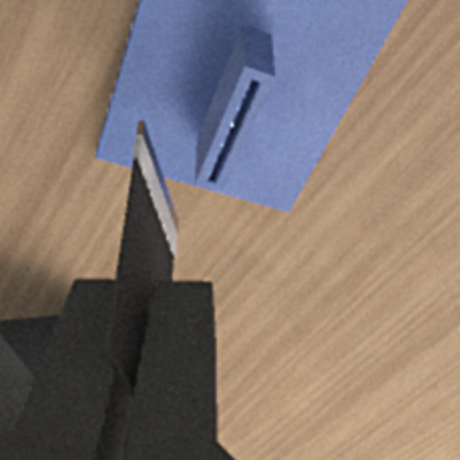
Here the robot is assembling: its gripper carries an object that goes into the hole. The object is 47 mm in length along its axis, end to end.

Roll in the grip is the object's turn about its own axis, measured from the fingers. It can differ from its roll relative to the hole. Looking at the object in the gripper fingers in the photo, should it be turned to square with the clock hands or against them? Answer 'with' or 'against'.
with
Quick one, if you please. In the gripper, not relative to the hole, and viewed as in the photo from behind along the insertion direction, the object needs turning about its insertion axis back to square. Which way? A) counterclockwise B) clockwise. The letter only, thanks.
B
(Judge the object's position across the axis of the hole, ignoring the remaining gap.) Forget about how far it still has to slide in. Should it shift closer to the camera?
Yes
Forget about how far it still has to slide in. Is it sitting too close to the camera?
No
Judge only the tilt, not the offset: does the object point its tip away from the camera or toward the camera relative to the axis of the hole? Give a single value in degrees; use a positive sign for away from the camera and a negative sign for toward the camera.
0
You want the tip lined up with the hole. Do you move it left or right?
right
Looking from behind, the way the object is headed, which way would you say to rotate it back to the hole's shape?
Clockwise.
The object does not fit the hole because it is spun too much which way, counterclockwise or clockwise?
counterclockwise
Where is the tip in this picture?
(159, 173)
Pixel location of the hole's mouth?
(232, 134)
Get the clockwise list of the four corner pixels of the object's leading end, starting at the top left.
(138, 120), (144, 119), (178, 219), (173, 219)
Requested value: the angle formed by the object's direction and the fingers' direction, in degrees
3°
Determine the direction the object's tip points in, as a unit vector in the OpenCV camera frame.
[-0.05, -0.74, 0.67]
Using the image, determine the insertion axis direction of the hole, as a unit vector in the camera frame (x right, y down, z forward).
[-0.06, -0.73, 0.68]
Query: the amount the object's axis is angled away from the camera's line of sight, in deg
40°
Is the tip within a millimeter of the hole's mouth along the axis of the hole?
no
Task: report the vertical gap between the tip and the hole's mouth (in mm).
5.6 mm
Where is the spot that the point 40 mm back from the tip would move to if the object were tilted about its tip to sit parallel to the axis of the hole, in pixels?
(141, 353)
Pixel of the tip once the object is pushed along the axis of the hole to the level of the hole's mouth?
(161, 154)
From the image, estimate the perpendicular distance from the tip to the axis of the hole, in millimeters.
13.8 mm
